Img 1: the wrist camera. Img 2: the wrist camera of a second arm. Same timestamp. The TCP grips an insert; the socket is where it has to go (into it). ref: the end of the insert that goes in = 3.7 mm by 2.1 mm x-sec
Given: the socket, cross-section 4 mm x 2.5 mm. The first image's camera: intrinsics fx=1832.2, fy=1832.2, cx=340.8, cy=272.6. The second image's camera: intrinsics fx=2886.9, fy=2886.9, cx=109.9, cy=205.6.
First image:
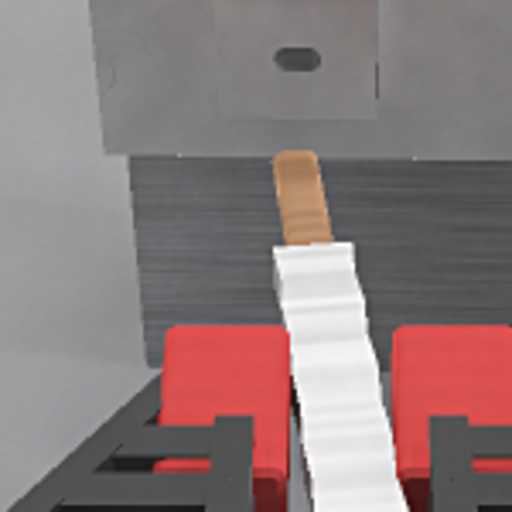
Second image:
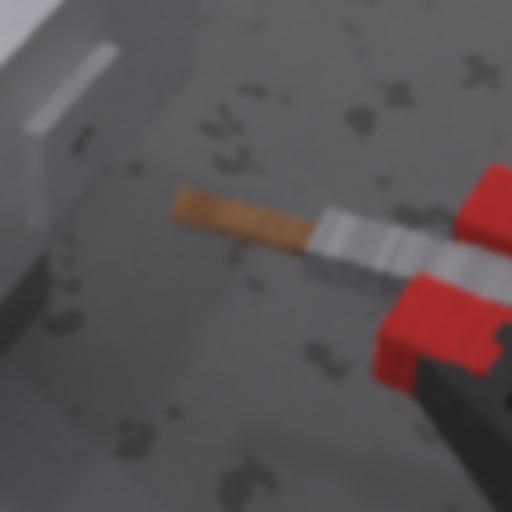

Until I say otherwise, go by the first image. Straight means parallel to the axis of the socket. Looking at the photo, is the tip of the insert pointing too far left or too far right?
It's pointing too far left.

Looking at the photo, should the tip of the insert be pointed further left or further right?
It should be pointed further right.

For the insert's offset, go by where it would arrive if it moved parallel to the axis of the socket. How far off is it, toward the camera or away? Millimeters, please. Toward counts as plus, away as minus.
-3.3 mm
